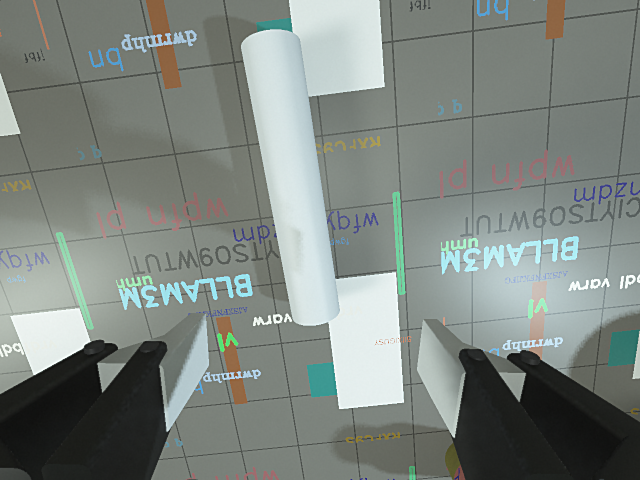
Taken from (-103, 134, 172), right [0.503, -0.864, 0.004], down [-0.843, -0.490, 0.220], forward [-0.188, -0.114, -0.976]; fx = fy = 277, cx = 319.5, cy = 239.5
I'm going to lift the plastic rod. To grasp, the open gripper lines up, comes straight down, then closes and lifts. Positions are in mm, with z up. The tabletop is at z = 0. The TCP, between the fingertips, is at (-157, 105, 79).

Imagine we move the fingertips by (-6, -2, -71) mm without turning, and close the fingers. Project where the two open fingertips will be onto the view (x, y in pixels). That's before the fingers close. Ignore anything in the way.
(250, 283) and (376, 287)

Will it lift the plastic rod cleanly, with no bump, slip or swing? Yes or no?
Yes

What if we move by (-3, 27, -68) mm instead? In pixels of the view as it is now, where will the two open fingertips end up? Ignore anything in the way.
(208, 260) and (340, 264)

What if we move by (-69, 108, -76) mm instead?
(55, 280) and (180, 284)

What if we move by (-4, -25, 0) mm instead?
(261, 376) and (466, 381)

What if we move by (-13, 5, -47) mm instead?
(222, 305) and (368, 308)

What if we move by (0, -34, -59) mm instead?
(298, 309) and (431, 312)

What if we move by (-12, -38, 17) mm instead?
(274, 447) and (509, 452)

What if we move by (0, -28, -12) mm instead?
(277, 353) and (462, 357)
